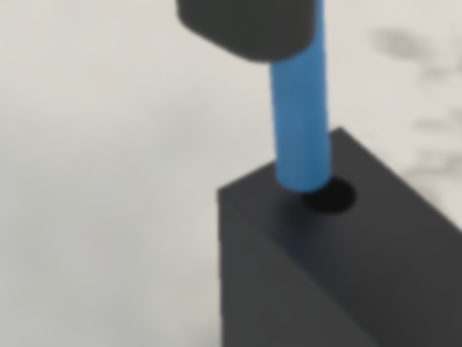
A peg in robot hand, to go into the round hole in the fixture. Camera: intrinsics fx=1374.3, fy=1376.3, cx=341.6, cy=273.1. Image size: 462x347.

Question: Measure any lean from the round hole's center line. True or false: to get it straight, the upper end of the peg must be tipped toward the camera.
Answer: True

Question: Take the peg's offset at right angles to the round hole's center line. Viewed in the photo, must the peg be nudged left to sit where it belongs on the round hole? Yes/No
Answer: No

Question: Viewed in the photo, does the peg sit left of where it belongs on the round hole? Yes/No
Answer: Yes

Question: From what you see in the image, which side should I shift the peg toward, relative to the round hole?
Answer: The right

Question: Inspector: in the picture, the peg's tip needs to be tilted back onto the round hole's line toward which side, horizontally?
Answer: Left
